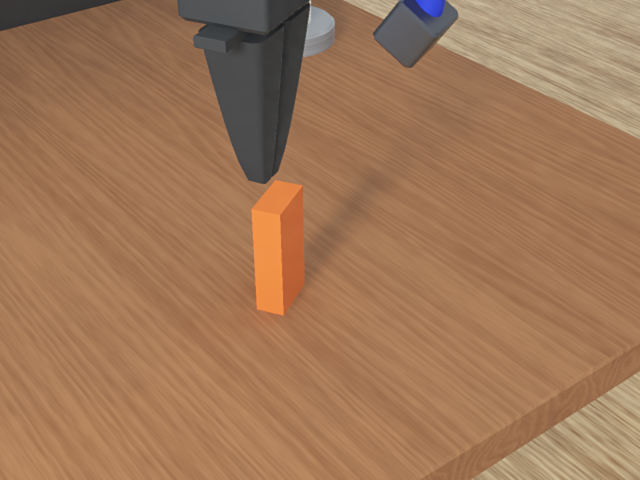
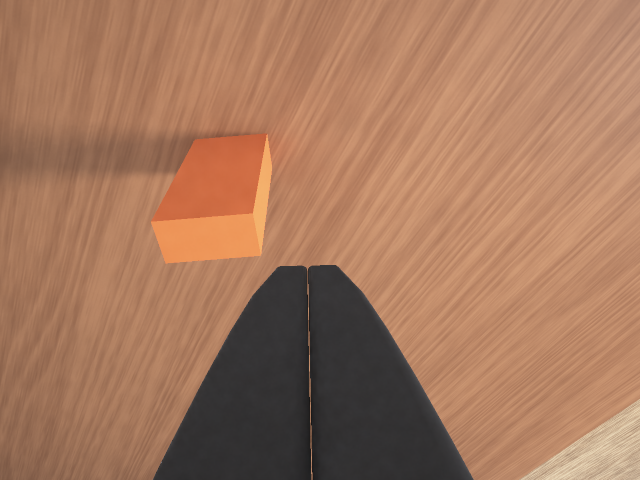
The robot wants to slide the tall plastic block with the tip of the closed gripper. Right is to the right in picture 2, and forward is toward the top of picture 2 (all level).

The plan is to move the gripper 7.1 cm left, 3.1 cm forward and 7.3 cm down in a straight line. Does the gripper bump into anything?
No
